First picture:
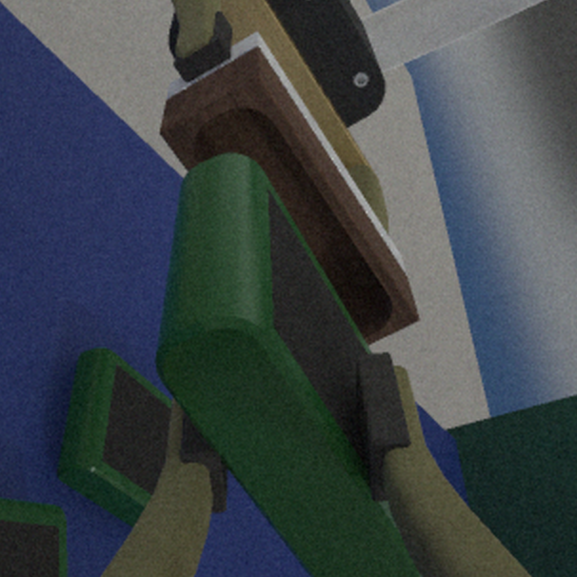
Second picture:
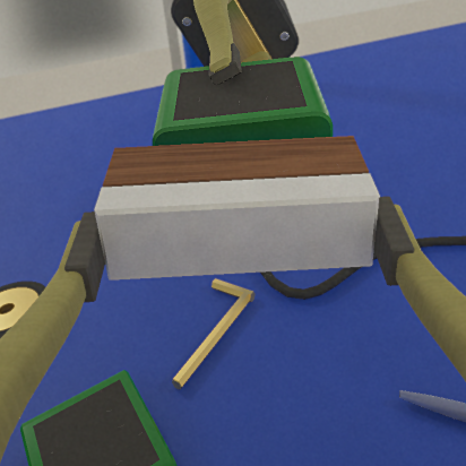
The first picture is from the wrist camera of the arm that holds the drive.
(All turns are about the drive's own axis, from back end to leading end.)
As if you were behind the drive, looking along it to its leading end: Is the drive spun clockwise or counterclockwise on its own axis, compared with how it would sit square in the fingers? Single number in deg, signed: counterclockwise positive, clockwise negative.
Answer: 23.9
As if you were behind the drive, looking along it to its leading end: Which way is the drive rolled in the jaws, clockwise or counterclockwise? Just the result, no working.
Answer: Counterclockwise
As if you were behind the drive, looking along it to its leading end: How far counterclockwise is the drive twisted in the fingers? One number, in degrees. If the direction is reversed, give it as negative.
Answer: 23.9
